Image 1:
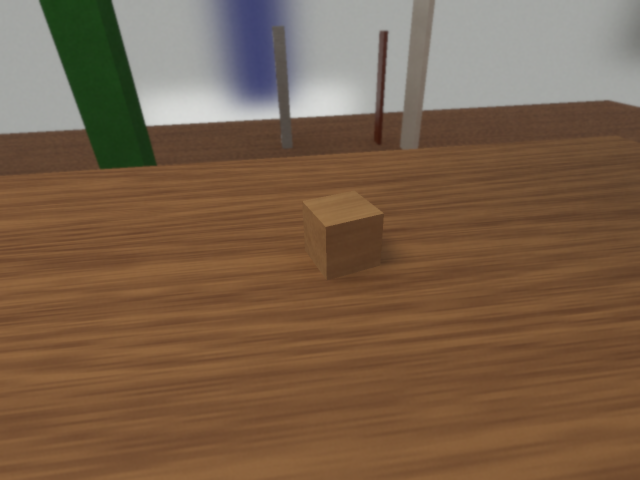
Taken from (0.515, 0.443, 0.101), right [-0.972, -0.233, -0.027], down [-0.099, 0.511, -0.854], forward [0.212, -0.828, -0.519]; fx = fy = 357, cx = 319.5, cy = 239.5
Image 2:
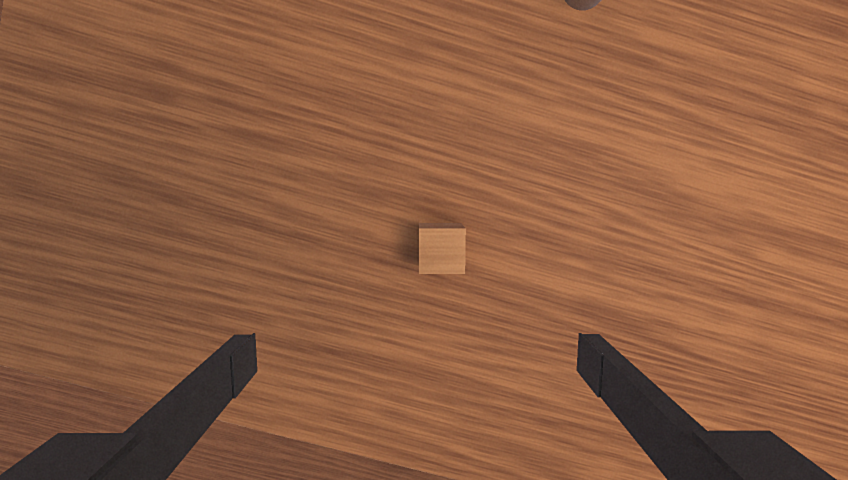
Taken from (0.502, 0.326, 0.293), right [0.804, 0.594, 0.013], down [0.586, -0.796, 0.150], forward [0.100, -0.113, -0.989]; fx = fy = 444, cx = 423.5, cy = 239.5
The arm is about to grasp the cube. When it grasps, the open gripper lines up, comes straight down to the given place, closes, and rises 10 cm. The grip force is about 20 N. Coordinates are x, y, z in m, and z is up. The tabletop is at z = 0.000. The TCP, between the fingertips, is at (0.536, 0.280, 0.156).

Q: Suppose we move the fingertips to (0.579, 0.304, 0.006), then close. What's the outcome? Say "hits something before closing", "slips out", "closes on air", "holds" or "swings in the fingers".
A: slips out

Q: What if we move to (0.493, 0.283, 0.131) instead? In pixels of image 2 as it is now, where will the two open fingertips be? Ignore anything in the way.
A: (188, 253) and (471, 254)

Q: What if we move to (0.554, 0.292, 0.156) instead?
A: (323, 355) and (642, 354)

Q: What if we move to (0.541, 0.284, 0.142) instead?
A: (288, 334) and (581, 334)

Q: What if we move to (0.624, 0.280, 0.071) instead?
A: (453, 381) and (647, 380)
